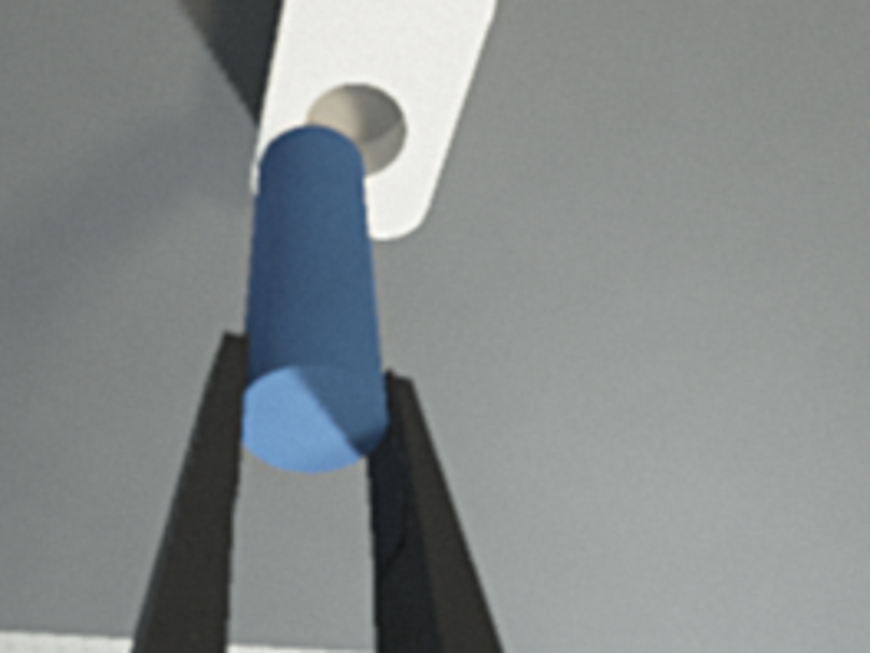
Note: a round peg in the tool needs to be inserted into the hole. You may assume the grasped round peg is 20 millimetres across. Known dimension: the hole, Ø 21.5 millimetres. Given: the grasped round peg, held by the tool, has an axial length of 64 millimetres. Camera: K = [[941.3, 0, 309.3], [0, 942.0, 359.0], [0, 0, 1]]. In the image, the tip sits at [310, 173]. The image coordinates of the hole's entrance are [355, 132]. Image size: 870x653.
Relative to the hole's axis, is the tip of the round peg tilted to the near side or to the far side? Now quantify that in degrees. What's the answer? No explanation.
1° to the near side
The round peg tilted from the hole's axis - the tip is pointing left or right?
Left
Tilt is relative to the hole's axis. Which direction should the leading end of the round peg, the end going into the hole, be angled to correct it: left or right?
right
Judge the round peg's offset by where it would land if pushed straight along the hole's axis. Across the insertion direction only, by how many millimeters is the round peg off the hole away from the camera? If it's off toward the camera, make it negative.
-2.2 mm
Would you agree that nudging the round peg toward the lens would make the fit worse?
Yes
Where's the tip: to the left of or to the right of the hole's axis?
Left
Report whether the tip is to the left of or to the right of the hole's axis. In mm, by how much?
8.1 mm left
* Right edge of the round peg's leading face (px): [364, 175]
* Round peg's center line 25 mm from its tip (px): [311, 251]
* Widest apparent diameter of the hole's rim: 105 px
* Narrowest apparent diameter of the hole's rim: 97 px
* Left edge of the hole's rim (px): [302, 129]
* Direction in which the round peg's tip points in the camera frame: [0.00, -0.66, 0.75]
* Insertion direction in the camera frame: [0.05, -0.64, 0.77]
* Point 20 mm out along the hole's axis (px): [354, 181]
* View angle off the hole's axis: 26°
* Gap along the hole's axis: 22.0 mm
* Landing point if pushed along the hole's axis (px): [316, 119]
